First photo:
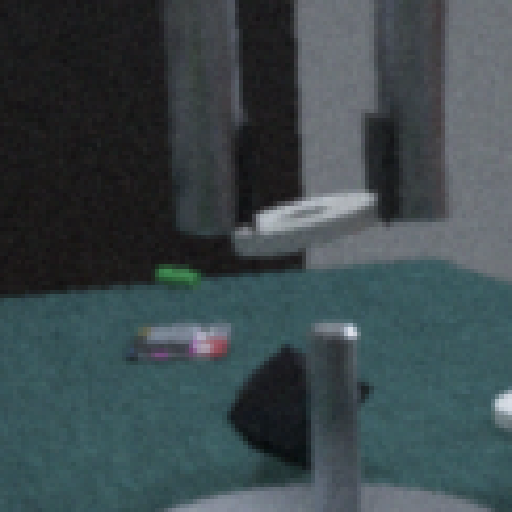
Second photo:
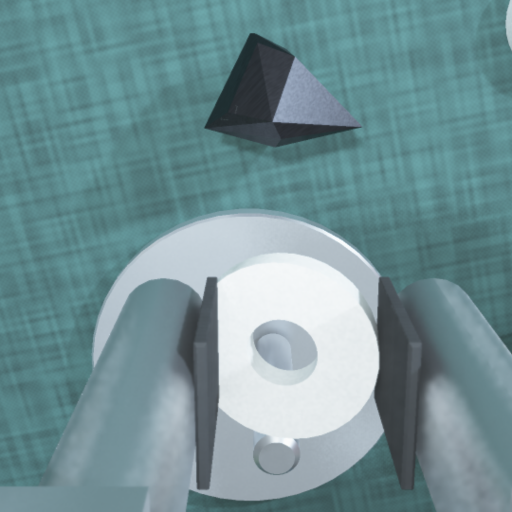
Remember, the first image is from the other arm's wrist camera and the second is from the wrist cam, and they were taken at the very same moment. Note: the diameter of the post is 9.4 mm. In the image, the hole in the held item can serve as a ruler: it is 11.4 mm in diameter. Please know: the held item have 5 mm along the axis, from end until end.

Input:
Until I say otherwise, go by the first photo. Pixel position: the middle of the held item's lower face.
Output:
(308, 235)
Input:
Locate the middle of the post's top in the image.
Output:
(330, 327)
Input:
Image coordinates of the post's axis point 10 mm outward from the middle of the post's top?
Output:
(328, 274)
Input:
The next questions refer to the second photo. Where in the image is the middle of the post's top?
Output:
(276, 458)
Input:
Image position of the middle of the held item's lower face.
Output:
(286, 339)
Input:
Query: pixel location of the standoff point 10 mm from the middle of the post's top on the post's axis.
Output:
(278, 495)
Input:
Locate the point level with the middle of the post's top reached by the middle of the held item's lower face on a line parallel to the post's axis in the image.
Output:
(284, 305)
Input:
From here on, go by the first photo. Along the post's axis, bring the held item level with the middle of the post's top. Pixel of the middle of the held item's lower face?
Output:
(311, 295)
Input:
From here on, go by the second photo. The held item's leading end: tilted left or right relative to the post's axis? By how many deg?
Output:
right, 12°
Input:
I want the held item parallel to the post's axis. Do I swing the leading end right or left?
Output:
left
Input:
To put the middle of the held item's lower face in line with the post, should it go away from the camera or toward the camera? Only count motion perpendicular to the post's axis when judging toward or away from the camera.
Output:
away
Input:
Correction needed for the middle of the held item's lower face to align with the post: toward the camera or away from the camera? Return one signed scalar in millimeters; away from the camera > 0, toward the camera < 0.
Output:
32.1
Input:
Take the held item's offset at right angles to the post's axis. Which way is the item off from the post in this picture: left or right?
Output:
right
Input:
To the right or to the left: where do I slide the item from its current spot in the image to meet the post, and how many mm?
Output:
To the left, 2.9 mm
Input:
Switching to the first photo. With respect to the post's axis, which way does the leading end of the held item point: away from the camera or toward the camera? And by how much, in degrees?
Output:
away, 1°
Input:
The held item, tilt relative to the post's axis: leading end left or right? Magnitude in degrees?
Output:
right, 11°
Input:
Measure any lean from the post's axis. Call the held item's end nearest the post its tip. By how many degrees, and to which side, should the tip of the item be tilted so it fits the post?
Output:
11° to the left
